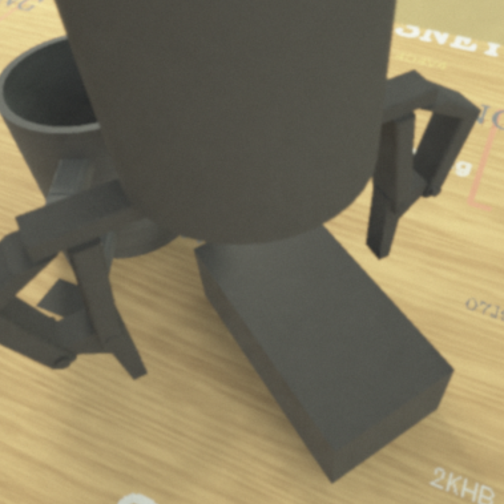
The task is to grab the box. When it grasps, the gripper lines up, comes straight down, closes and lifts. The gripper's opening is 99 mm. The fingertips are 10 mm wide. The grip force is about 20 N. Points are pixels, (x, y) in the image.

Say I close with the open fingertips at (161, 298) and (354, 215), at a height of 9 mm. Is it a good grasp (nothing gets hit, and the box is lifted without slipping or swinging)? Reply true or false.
true
